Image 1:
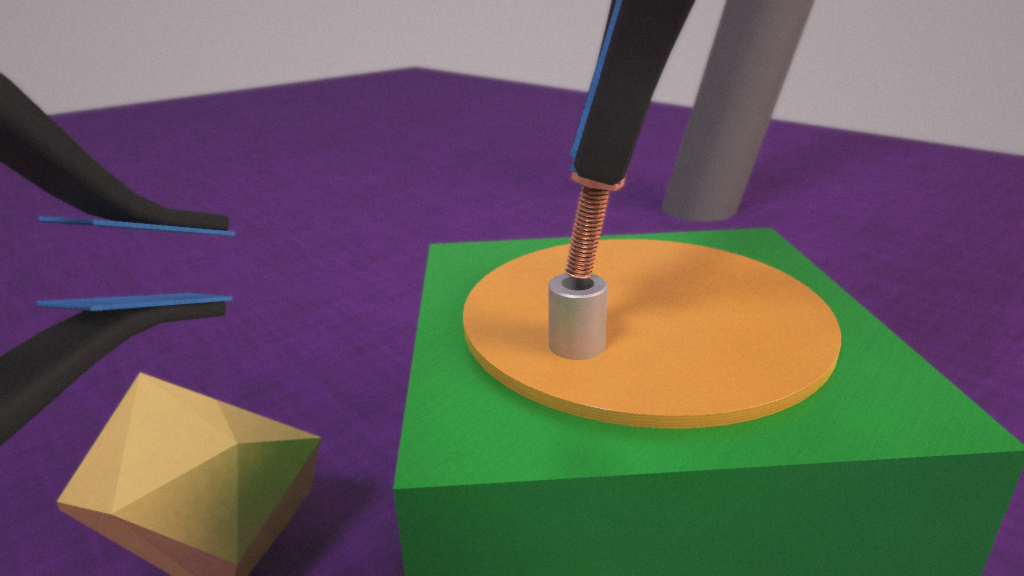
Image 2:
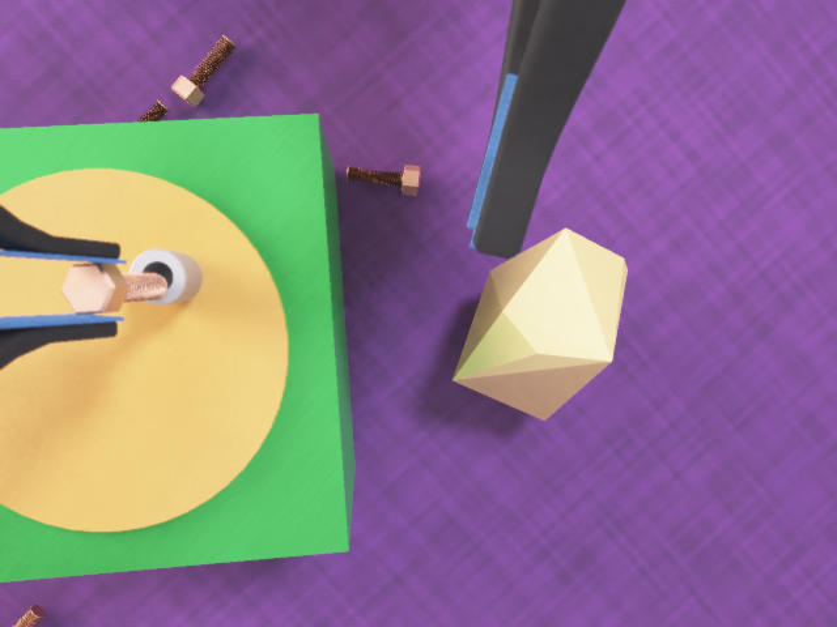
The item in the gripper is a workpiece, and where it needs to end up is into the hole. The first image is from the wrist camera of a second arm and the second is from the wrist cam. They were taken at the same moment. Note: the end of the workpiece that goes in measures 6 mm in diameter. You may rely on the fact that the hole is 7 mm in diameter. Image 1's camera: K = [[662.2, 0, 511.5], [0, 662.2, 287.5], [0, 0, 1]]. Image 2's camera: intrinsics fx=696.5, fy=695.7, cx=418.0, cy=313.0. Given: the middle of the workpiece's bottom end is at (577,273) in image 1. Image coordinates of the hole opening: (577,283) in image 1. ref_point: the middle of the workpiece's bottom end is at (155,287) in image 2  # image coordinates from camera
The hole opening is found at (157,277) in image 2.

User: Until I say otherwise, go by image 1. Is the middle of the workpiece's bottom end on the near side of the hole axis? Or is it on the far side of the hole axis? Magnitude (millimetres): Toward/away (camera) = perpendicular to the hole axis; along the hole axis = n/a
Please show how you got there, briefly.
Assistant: Image 1: leading end at (577,273), hole at (577,283)
Image 2: leading end at (155,287), hole at (157,277)
Let g be the gap along the axis, d the offset away from image 1's camera, and s the offset to the right in image 1
s ≈ -0.1 mm
In image 1 it looks 2.1 mm out along the axis: 0.9 g + 0.43 d = 2.1
In image 2 it looks 2.2 mm across the axis (down is positive): 1.0 d - 0.05 s = 2.2
Solving: g = 1.3 mm, d = 2.2 mm
So: Far side, 2.2 mm

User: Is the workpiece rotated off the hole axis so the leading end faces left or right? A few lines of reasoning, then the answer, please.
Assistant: Leading end at (577,273)
10 mm back along its center line: (587,229)
If it were straight, that would be at (578,229)
The difference has a component of 8.7 px right
At about 4.86 px/mm, that's 8.7 / 4.86 = 1.8 mm
Its rear end leans asin(1.8 / 10) = 10° that way, so its leading end points left
So: Left

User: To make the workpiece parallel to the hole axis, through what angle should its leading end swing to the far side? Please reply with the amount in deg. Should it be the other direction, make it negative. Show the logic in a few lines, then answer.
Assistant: Leading end at (577,273)
10 mm back along its center line: (587,229)
If it were straight, that would be at (578,229)
The difference has a component of 0.5 px to the far side
At about 1.72 px/mm, that's 0.5 / 1.72 = 0.3 mm
Its rear end leans asin(0.3 / 10) = 2° that way, so its leading end points to the near side
So: 2
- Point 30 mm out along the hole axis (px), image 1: (580,141)
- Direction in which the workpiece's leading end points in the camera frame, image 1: [-0.15, 0.89, 0.42]
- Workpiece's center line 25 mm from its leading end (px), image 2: (89,288)
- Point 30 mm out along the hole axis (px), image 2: (106,275)
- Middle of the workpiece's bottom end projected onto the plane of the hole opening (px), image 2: (156,286)
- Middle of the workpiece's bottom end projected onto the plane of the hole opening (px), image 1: (577,278)
